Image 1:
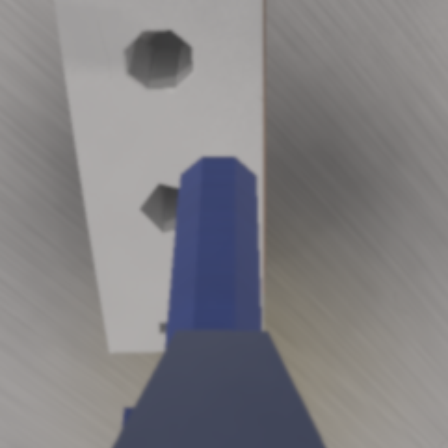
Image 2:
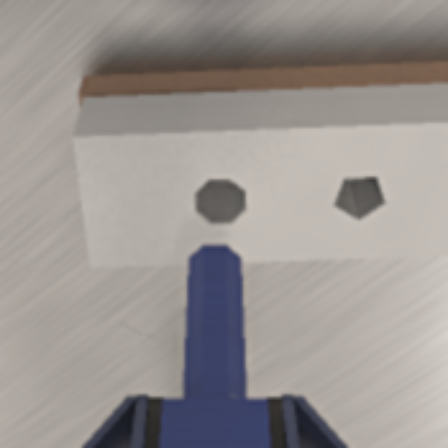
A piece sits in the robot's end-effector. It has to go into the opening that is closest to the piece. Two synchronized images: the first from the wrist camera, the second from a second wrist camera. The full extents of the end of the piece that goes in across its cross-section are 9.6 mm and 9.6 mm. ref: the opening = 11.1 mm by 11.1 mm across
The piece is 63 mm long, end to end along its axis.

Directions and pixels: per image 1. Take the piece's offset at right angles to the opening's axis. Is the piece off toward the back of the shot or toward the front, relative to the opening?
Toward the front
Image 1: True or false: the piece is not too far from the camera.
True
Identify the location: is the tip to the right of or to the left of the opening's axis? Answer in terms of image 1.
Right
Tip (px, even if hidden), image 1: [218, 186]
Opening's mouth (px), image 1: [159, 61]
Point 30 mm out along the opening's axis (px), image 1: [143, 150]
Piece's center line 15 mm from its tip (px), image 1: [216, 257]
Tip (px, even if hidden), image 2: [215, 265]
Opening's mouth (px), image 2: [220, 202]
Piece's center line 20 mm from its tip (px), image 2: [215, 332]
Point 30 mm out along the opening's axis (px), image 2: [221, 278]
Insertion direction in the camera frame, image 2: [0.00, -0.56, 0.83]
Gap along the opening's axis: 41 mm
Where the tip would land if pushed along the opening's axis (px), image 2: [215, 159]
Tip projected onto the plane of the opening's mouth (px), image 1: [222, 54]
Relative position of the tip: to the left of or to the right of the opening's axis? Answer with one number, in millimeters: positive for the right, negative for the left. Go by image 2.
-1
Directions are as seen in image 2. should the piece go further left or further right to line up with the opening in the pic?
further right
